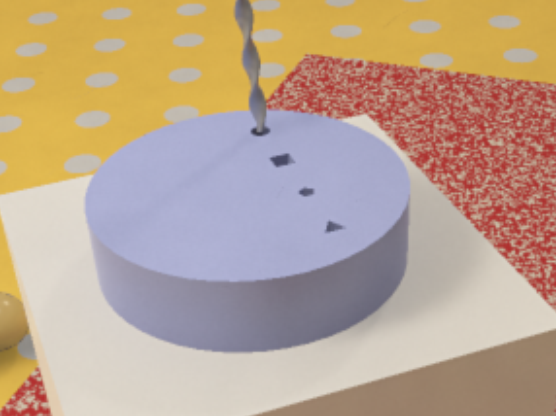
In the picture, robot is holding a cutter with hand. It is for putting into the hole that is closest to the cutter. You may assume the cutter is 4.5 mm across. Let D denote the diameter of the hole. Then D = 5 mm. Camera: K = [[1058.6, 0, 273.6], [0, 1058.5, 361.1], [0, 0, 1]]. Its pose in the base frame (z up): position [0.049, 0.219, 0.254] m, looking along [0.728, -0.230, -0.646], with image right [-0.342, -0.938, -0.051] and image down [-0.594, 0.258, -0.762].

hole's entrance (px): (260, 131)
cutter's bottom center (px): (261, 129)
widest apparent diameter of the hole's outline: 20 px
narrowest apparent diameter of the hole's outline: 9 px
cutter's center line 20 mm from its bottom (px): (249, 52)
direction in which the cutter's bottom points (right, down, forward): [0.14, 0.81, 0.57]

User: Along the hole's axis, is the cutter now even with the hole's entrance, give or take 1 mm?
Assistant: yes
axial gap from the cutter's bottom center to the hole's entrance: 0 mm
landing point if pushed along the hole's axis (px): (261, 130)
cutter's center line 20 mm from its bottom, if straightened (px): (256, 54)

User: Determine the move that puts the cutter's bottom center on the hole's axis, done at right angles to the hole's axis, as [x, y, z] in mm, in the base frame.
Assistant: [-0.3, 0.4, 0.0]

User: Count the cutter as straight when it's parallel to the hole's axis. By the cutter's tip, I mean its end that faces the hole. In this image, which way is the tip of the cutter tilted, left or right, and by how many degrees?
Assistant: Right, 5 degrees

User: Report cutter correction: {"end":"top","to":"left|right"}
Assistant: {"end":"top","to":"right"}

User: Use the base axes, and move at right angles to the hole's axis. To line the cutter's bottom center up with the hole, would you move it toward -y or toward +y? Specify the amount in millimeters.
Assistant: 0 mm

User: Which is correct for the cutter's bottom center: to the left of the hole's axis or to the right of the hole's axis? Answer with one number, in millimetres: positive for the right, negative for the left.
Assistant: 0

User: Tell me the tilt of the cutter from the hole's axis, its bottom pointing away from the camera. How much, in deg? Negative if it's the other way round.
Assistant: -6

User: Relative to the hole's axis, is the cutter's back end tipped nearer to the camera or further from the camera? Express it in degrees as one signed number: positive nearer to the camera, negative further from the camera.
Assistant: -6

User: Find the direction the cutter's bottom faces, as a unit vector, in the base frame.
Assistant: [-0.12, -0.05, -0.99]

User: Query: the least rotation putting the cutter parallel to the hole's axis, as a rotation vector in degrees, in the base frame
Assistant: [3, -7, 0]
